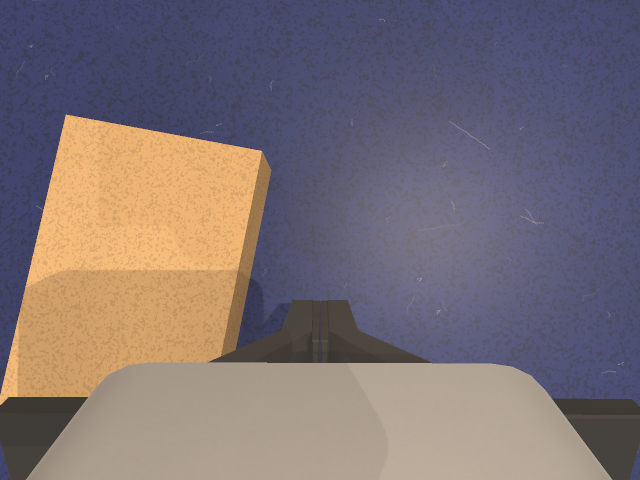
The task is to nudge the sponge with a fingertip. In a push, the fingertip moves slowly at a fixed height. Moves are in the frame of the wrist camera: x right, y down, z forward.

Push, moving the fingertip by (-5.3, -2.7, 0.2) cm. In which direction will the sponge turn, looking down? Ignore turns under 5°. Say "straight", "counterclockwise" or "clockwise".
counterclockwise

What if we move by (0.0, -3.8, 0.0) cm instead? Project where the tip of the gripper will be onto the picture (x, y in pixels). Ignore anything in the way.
(320, 204)

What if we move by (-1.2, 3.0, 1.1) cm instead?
(287, 393)
